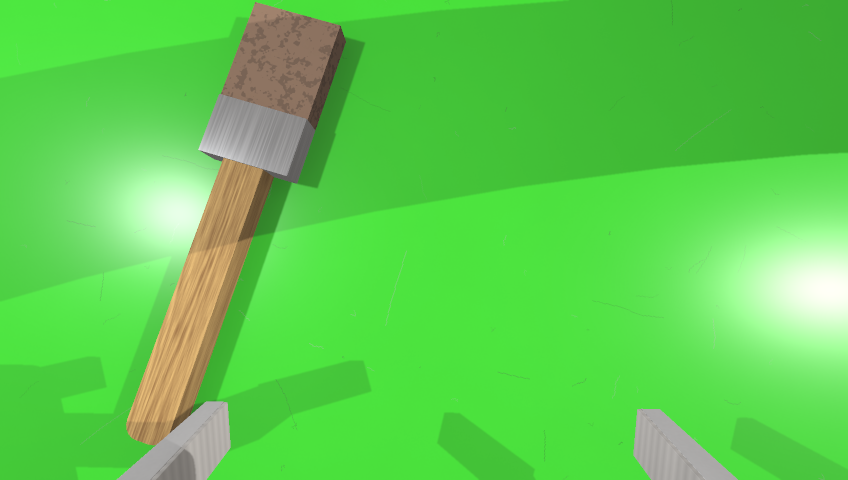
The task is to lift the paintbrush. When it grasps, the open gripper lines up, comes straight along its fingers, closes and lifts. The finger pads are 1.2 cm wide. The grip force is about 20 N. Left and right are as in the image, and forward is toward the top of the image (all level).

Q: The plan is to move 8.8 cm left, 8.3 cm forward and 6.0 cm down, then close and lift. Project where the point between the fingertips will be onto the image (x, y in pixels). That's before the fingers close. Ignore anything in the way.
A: (220, 170)

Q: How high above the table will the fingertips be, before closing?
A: 1.3 cm

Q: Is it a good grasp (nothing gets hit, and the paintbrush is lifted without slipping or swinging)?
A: No
